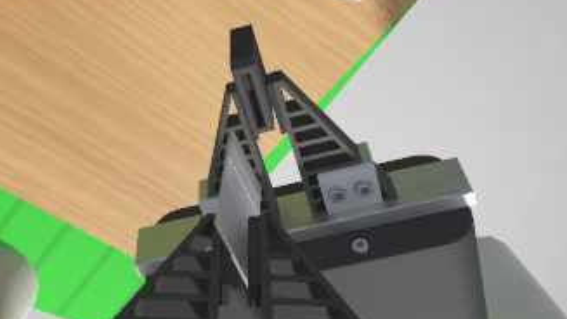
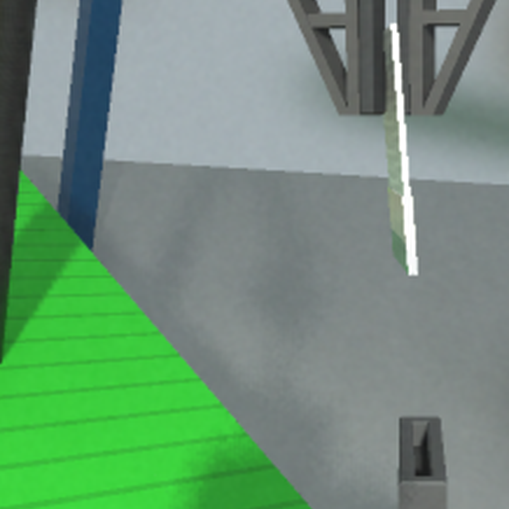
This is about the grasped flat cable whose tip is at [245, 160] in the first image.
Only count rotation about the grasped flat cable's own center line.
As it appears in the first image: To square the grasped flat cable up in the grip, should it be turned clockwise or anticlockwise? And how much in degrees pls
25.6° clockwise

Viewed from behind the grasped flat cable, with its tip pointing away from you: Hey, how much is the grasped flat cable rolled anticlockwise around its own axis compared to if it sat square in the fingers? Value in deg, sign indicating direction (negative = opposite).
+25.6

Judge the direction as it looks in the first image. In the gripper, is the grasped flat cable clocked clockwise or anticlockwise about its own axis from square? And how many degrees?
25.6° anticlockwise
